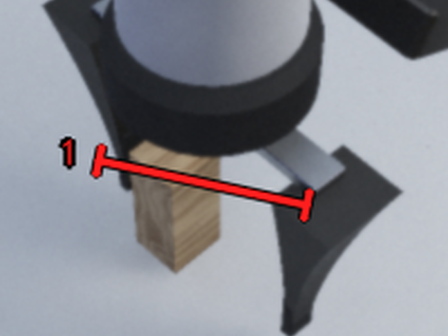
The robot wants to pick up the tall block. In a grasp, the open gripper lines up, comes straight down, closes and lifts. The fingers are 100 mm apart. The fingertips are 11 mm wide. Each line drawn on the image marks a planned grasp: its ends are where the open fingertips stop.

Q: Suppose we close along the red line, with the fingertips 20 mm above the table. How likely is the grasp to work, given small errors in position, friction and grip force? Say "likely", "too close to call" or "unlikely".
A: unlikely
